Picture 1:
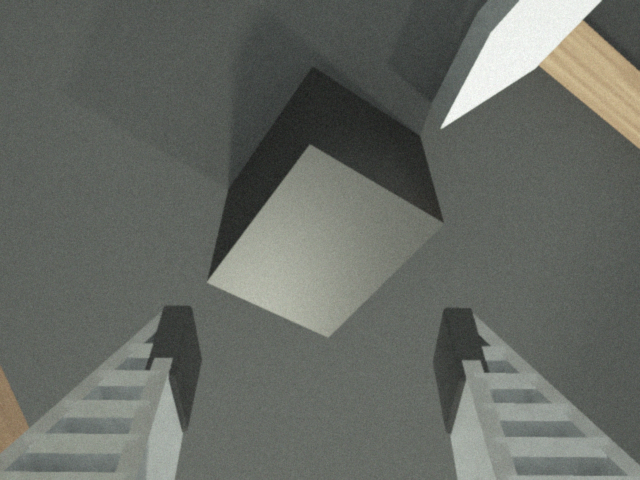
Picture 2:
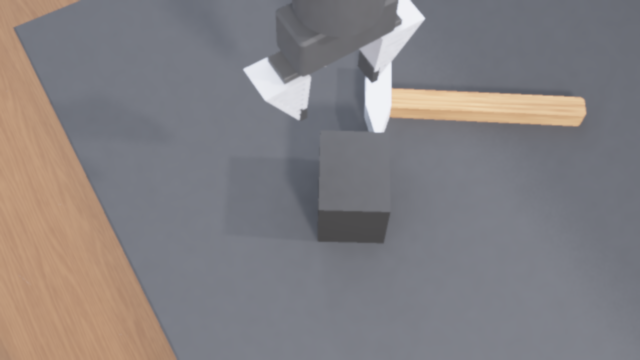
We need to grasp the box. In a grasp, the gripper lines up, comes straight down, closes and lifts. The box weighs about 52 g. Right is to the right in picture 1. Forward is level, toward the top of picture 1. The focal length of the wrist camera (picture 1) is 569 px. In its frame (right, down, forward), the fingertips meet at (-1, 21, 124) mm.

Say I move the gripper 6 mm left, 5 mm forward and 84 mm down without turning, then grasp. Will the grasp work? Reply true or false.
false

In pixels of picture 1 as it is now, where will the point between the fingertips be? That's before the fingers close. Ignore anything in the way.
(301, 130)

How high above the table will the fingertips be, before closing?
40 mm

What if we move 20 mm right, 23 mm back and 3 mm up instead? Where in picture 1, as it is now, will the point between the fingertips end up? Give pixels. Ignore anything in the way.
(401, 411)

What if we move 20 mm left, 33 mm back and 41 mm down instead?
(255, 305)
